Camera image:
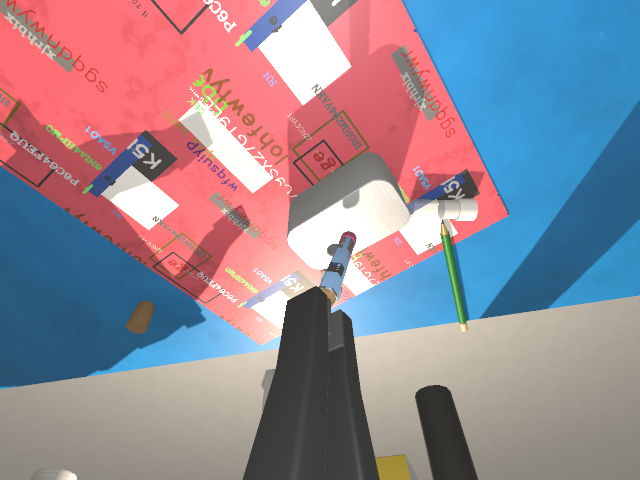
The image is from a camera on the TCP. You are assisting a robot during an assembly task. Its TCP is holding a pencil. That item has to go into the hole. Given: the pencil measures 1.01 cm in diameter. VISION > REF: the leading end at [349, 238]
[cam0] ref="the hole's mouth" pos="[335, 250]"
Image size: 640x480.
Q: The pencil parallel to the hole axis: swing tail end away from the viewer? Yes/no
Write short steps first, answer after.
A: Leading end at [349, 238]
50 mm back along its center line: [336, 269]
If it were straight, that would be at [357, 295]
The difference has a component of 23.4 px toward the viewer
At about 1.41 px/mm, that's 23.4 / 1.41 = 16.6 mm
Its tail end leans asin(16.6 / 50) = 19° that way, so its leading end points away from the viewer
Answer: yes
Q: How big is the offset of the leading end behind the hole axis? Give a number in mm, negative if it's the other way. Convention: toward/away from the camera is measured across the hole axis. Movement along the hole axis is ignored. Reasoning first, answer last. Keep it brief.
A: Leading end at [349, 238], hole at [335, 250]
Gap along the axis ≈ 11.1 mm
Pushed straight in, it lands at [347, 228]
Its miss has a component of 20.5 px toward the viewer
Scale that way ≈ 1.17 px/mm
Offset = 20.5 / 1.17 = 17.5 mm
Answer: -17.5
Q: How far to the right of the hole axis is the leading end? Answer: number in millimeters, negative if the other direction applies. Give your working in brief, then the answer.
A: Leading end at [349, 238], hole at [335, 250]
Gap along the axis ≈ 11.1 mm
Pushed straight in, it lands at [347, 228]
Its miss has a component of 14.8 px to the right
Scale that way ≈ 1.48 px/mm
Offset = 14.8 / 1.48 = 10.0 mm
Answer: 10.0
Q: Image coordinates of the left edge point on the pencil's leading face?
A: [342, 238]
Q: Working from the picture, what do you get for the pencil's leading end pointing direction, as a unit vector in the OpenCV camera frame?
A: [0.20, -0.32, 0.93]
